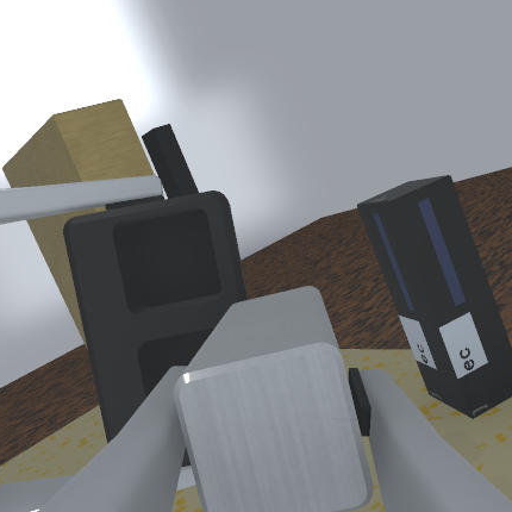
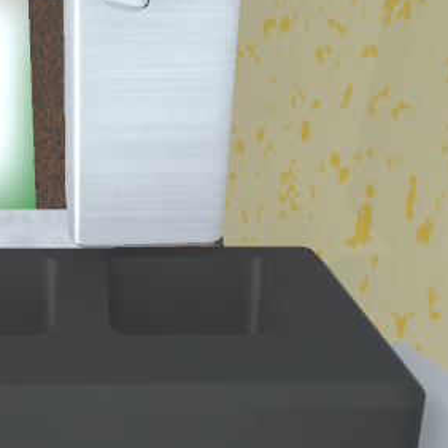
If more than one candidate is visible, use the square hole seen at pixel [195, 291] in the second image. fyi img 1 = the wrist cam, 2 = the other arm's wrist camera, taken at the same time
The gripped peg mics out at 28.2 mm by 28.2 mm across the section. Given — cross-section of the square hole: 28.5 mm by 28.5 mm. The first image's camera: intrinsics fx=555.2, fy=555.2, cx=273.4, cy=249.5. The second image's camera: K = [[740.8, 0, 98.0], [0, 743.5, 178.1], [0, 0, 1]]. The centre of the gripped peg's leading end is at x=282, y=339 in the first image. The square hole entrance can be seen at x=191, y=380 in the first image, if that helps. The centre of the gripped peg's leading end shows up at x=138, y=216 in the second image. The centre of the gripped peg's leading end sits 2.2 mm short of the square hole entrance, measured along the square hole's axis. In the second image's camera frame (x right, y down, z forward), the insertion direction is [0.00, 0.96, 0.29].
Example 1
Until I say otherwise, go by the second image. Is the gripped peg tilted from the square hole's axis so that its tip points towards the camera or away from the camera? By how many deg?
Away, 5°

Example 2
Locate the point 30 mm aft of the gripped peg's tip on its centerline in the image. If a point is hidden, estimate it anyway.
x=143, y=66

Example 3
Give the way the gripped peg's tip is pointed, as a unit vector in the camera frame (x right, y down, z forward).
[-0.01, 0.93, 0.37]

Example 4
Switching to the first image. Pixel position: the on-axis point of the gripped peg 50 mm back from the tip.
x=277, y=392

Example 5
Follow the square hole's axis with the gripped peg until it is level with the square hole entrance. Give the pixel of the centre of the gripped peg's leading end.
x=282, y=338

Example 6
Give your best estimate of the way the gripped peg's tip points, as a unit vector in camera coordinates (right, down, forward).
[0.04, -0.06, 1.00]

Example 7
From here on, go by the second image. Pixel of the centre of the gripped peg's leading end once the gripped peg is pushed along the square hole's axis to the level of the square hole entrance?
x=138, y=227

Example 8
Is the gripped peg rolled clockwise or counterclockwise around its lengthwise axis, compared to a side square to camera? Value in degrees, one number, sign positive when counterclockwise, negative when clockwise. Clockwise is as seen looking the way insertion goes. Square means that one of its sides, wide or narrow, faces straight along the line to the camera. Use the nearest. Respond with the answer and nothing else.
8

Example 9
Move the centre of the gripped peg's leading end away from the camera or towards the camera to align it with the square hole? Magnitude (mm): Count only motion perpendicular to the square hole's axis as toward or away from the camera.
Towards, 28.2 mm

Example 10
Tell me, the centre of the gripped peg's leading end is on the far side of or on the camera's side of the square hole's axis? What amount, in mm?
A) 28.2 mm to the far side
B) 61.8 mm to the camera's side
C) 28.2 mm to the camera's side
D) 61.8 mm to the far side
A

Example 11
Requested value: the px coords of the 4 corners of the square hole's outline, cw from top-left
x=104, y=257, x=262, y=255, x=309, y=333, x=110, y=335

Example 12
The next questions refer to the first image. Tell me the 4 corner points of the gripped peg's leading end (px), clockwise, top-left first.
x=230, y=307, x=314, y=287, x=335, y=371, x=251, y=390

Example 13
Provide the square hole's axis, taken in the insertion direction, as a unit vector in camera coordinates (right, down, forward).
[-0.05, -0.04, 1.00]

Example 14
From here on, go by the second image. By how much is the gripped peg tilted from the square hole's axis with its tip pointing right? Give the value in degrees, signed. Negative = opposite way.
-1

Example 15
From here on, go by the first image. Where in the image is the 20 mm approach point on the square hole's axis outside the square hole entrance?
x=183, y=400

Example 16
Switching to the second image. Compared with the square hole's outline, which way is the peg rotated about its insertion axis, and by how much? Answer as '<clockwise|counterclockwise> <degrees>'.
counterclockwise 3

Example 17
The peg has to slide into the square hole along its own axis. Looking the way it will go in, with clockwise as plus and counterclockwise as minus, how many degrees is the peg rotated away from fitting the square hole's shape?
-3°

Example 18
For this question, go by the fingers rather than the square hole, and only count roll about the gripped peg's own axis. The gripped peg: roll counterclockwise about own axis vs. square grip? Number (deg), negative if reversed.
15
